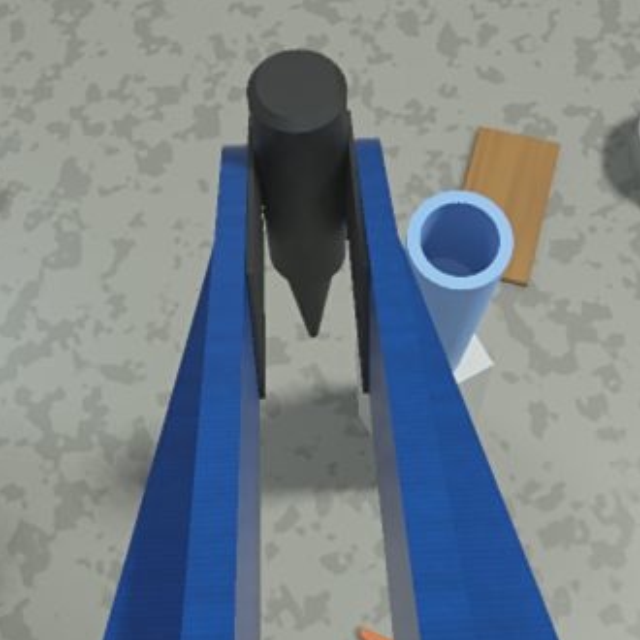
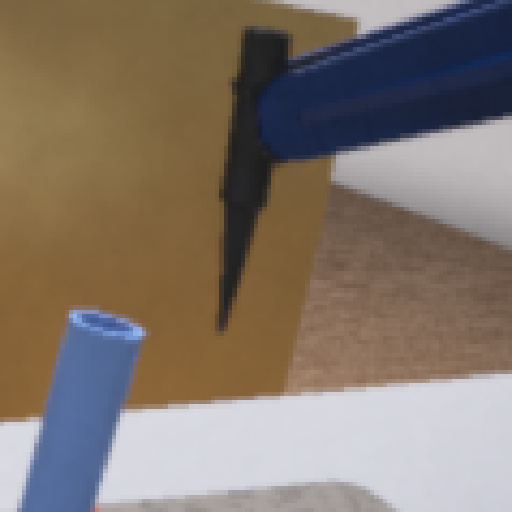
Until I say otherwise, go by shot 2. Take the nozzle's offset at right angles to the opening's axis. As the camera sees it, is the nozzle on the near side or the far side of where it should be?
the near side
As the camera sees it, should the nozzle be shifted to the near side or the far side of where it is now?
the far side
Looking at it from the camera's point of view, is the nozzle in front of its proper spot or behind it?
front
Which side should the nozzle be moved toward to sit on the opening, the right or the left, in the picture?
left
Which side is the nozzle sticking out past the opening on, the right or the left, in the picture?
right
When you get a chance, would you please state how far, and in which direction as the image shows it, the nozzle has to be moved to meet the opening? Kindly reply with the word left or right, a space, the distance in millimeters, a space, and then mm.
left 24.6 mm
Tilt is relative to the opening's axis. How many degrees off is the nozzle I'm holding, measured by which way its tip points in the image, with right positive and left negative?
6°
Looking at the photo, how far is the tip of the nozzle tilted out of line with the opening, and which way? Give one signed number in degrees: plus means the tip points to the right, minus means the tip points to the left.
6°
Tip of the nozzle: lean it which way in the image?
Left
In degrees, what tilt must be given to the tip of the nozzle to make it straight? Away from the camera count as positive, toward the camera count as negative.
-2°
